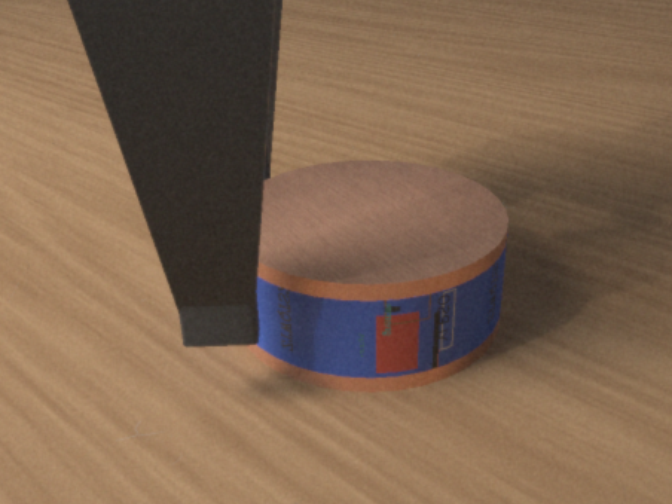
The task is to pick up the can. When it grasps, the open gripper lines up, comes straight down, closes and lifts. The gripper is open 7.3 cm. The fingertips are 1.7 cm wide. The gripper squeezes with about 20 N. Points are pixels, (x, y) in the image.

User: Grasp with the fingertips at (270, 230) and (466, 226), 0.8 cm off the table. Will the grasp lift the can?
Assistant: No.
